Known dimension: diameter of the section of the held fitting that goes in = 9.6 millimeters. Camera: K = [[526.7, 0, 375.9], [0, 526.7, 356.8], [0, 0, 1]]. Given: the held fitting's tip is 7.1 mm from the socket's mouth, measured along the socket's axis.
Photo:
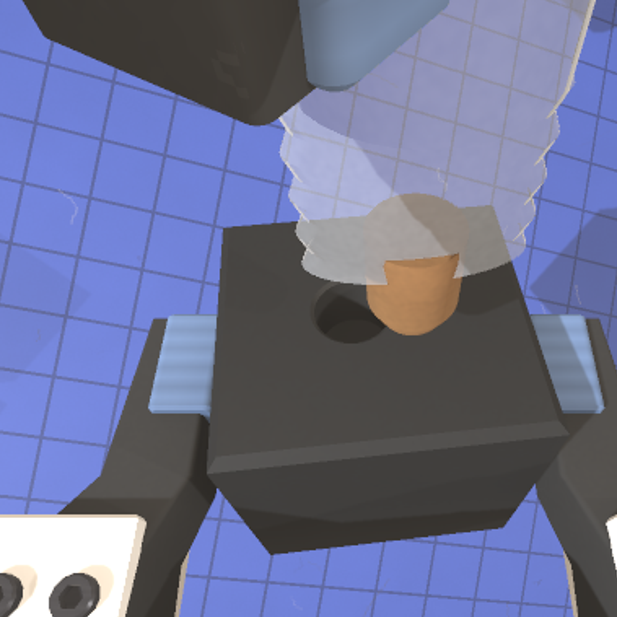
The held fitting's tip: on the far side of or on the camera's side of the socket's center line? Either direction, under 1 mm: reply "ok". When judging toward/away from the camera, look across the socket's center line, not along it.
Camera's side

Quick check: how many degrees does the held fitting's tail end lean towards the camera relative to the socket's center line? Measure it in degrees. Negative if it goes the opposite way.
0

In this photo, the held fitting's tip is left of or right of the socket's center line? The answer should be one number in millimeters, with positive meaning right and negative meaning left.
6.9

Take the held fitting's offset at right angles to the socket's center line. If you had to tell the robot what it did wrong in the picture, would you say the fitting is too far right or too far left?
I'd say it's too far right.

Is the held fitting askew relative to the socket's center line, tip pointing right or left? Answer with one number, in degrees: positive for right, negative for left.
1

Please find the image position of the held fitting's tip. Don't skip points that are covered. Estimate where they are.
(411, 310)

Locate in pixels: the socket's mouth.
(352, 308)

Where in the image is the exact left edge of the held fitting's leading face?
(380, 310)

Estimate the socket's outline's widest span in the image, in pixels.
77 px

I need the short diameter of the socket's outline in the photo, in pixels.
61 px

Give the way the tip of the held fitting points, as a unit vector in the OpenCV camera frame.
[0.02, 0.55, 0.84]

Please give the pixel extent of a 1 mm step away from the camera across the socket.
6.2

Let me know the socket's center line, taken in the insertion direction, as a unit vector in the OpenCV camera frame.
[0.01, 0.54, 0.84]

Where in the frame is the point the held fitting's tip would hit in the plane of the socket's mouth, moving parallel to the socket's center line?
(408, 346)

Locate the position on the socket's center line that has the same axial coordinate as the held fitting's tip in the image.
(349, 270)
